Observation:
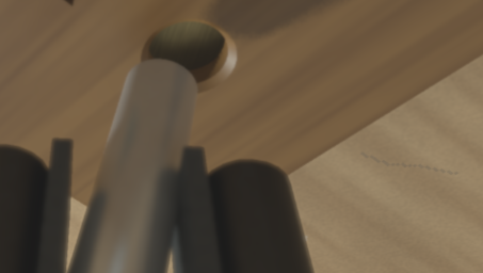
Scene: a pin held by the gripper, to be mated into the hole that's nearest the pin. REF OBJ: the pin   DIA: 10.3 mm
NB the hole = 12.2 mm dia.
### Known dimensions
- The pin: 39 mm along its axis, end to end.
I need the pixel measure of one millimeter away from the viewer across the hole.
5.2

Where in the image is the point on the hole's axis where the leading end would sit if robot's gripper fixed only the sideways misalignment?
x=192, y=90

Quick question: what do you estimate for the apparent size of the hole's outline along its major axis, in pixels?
81 px

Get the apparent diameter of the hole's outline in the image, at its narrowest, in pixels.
63 px

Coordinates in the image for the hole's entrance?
x=188, y=58

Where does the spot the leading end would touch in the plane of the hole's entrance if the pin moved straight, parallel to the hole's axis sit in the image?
x=158, y=56

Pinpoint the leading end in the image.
x=161, y=88

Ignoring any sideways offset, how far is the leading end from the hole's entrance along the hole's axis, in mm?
7.6 mm

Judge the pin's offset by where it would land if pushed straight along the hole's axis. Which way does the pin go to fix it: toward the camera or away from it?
Away from the camera, 1.0 mm.

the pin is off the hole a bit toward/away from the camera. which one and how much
toward, 1.0 mm

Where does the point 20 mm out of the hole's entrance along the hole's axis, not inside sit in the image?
x=200, y=152

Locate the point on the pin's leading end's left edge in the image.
x=126, y=87

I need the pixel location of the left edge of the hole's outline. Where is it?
x=148, y=62

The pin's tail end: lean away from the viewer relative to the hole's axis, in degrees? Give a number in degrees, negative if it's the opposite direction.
-2

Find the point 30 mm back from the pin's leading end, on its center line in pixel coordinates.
x=121, y=257

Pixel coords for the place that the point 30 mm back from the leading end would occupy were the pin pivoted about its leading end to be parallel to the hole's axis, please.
x=174, y=265
